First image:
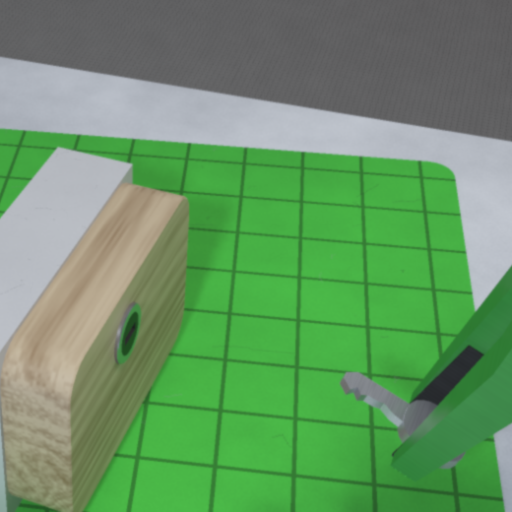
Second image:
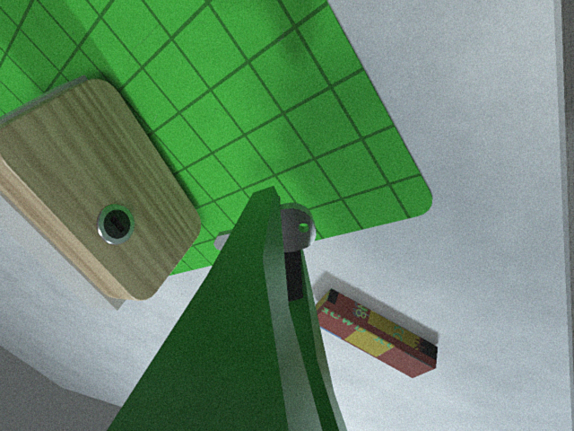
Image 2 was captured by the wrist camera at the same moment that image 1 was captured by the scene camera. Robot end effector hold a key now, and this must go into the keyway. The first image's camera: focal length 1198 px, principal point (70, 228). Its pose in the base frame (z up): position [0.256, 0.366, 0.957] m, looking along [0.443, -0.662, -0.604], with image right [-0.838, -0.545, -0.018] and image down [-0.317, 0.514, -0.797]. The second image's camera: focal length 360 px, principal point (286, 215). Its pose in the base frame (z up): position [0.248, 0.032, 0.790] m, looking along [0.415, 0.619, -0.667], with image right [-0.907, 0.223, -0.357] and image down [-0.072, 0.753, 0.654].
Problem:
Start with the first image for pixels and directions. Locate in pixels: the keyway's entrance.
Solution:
(130, 333)
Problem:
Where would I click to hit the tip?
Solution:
(342, 377)
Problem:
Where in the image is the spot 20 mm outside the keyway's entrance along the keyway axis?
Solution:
(190, 350)
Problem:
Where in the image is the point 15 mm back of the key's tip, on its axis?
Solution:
(388, 406)
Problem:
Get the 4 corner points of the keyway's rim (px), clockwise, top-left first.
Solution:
(135, 321), (135, 328), (124, 346), (124, 338)
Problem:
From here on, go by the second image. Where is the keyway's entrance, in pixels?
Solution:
(117, 224)
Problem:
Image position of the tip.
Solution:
(215, 244)
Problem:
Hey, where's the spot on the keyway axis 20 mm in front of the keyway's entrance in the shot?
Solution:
(144, 222)
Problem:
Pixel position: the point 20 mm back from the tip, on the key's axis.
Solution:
(264, 233)
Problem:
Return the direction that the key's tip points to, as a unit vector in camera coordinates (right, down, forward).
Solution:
[-0.95, 0.22, 0.21]
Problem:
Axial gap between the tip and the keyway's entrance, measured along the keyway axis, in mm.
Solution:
67 mm
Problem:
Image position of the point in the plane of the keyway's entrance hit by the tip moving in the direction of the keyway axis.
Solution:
(108, 245)
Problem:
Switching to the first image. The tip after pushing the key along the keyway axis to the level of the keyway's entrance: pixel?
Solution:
(125, 317)
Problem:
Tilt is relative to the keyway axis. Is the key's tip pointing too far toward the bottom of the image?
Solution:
No
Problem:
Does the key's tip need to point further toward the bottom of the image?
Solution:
Yes
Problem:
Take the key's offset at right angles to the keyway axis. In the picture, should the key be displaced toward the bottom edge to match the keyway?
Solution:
Yes
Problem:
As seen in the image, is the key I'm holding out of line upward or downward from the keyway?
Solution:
upward
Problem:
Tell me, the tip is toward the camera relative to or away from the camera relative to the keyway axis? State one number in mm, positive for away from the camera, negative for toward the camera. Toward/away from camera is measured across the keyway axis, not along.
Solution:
-10
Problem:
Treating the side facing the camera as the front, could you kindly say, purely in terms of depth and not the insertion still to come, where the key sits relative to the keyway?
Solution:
In front of it
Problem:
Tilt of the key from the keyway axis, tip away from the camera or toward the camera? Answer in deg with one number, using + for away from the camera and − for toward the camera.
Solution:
-11
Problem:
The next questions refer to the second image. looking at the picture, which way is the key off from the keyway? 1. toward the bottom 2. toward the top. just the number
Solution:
1
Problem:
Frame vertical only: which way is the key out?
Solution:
Toward the bottom
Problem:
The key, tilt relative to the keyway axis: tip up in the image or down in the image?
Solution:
Down
